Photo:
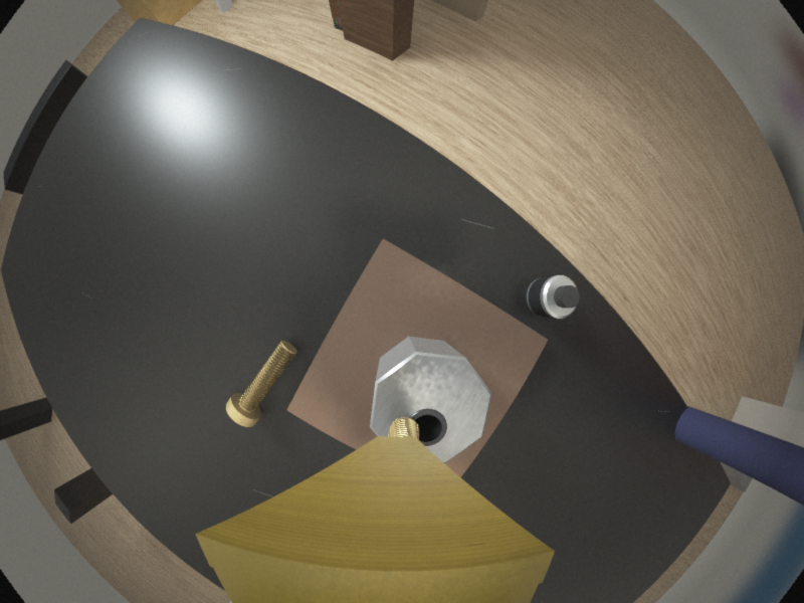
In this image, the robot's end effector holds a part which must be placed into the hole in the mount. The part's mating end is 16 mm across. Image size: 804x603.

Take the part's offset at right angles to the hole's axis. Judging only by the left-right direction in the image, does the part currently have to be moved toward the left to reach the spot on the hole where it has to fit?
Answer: No
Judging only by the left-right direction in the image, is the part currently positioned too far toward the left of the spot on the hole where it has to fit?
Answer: Yes
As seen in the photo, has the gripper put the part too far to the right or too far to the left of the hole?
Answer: It has put it too far to the left.
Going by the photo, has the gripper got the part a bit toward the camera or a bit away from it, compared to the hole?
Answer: A bit toward the camera, 2.6 mm.
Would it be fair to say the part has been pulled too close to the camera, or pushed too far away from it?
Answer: pulled
